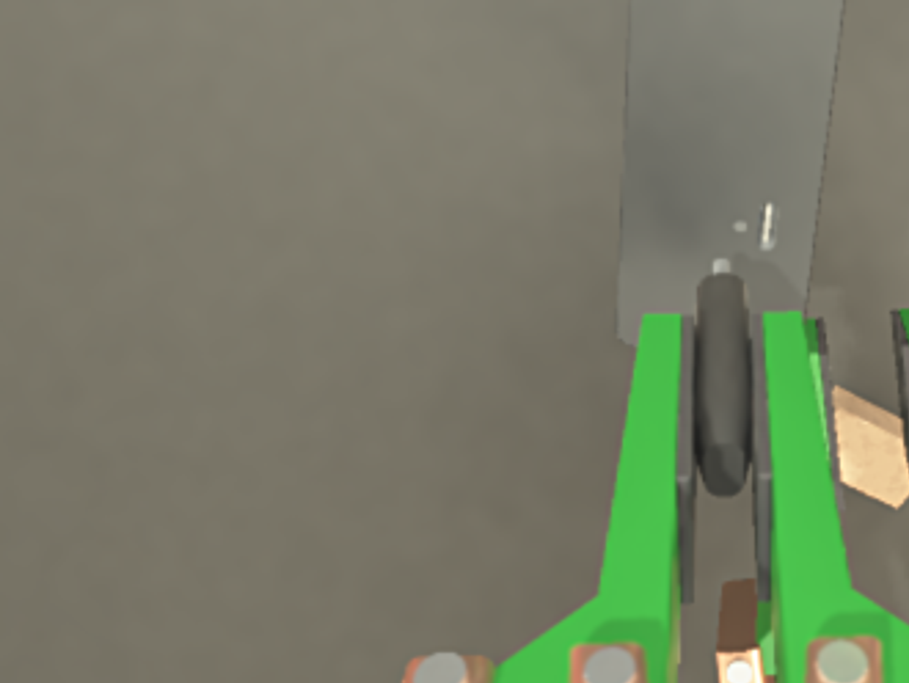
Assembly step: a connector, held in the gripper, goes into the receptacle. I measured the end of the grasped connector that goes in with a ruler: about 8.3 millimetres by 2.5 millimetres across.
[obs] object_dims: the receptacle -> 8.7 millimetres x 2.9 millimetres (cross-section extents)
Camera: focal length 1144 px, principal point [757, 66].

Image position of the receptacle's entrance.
[767, 226]

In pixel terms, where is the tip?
[721, 279]

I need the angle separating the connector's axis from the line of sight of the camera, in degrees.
36

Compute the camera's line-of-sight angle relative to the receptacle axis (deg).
33

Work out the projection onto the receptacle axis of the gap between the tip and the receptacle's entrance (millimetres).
7.2

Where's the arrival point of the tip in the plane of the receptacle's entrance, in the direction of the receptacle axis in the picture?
[721, 253]

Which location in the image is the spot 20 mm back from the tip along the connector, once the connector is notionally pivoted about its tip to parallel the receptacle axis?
[723, 365]

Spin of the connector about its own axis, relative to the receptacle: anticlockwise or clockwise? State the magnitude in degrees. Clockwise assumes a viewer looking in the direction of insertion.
5 degrees anticlockwise

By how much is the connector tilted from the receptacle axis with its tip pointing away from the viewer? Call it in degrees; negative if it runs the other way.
-1

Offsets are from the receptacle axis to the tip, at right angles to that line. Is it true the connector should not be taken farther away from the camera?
Yes

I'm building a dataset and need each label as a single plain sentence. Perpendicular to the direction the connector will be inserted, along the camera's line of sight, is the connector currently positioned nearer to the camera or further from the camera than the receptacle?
It is positioned further from the camera.

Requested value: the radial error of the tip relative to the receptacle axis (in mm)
8.7
